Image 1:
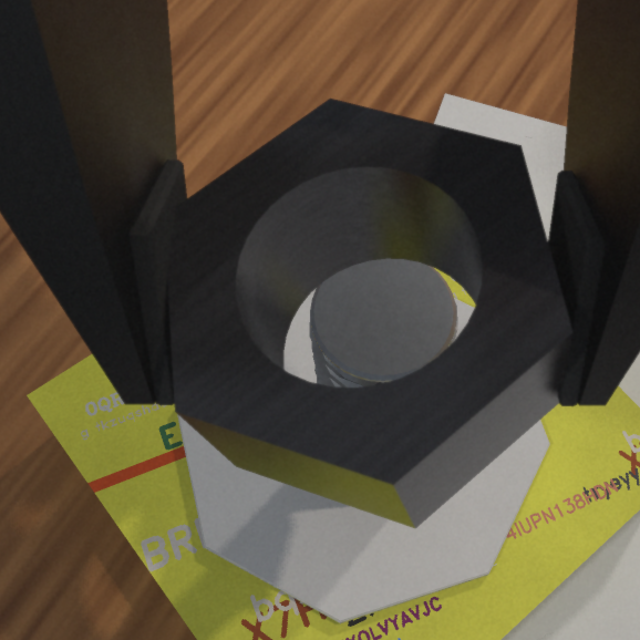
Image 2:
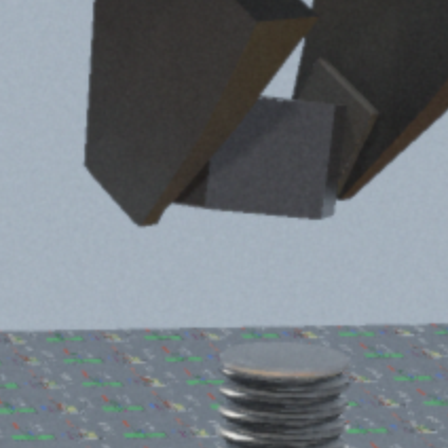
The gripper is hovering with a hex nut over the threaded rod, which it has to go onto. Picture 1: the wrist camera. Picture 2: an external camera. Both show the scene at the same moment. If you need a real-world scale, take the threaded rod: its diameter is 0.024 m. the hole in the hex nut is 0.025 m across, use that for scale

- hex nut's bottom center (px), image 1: (385, 348)
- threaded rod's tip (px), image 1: (384, 310)
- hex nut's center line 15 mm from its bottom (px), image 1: (366, 294)
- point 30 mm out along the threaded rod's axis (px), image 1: (388, 203)
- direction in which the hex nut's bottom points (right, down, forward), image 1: [0.06, 0.42, 0.91]
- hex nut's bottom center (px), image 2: (221, 205)
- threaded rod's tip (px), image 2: (284, 355)
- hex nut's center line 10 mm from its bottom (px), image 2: (228, 150)
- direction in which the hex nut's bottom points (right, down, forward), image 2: [-0.11, 0.99, 0.07]
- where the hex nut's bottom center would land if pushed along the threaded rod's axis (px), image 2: (218, 337)
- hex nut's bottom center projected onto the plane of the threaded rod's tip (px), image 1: (381, 417)
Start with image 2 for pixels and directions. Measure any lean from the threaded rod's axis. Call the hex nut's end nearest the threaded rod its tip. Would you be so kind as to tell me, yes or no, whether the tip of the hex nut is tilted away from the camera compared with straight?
No
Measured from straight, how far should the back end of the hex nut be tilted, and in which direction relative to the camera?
6.9°, toward the camera
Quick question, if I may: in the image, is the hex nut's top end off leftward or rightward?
It is off 5.2° rightward.
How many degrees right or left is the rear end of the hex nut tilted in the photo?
5.2° right.
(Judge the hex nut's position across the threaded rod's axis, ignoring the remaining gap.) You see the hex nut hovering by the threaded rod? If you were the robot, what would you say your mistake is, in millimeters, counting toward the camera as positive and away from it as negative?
-12.9 mm
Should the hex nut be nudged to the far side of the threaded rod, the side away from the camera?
No
